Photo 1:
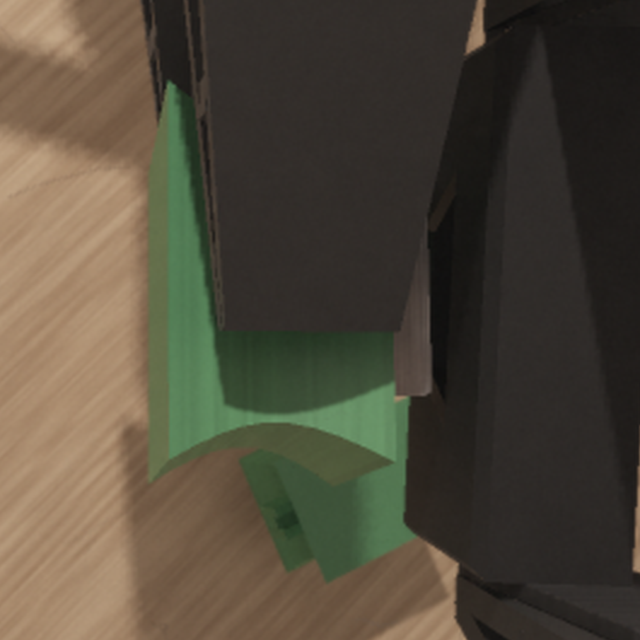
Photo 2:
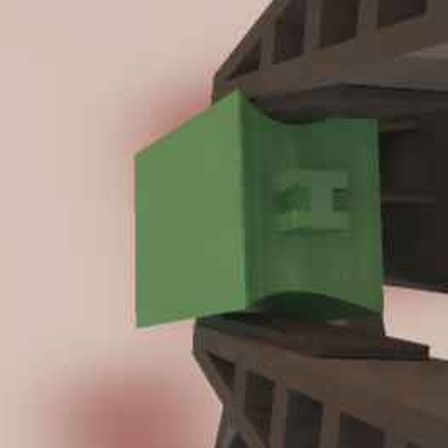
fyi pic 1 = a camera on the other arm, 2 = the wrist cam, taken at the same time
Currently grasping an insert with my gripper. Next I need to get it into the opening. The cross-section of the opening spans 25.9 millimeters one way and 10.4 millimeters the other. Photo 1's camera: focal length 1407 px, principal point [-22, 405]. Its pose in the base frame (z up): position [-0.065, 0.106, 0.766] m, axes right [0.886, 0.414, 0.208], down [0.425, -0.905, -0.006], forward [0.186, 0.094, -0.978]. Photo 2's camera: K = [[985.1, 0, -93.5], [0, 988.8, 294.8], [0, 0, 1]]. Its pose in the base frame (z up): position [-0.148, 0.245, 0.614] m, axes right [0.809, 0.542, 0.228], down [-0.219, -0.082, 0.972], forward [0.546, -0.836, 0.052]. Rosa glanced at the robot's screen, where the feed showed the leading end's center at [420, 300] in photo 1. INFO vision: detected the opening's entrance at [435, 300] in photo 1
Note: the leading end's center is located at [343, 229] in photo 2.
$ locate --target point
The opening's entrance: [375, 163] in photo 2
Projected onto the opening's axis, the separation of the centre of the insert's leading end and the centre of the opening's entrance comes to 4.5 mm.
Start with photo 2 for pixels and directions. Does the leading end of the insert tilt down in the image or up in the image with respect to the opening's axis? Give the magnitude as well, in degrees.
0°
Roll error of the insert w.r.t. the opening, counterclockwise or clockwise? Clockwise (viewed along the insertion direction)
Counterclockwise
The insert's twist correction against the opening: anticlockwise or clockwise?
The twist correction is clockwise.
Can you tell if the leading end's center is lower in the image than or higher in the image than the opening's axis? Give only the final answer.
Lower
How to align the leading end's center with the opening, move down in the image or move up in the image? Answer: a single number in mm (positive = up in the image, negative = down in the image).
11.0
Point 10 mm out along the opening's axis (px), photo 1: [347, 298]
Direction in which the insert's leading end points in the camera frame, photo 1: [1.00, 0.01, -0.06]
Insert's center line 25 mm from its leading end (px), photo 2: [199, 222]
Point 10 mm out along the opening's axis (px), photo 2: [319, 159]
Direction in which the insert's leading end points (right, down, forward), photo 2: [0.99, 0.03, 0.16]
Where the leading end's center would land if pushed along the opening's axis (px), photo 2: [368, 231]
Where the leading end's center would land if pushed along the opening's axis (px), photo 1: [462, 301]
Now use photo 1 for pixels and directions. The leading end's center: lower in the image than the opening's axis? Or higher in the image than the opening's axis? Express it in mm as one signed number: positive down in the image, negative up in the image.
0.1
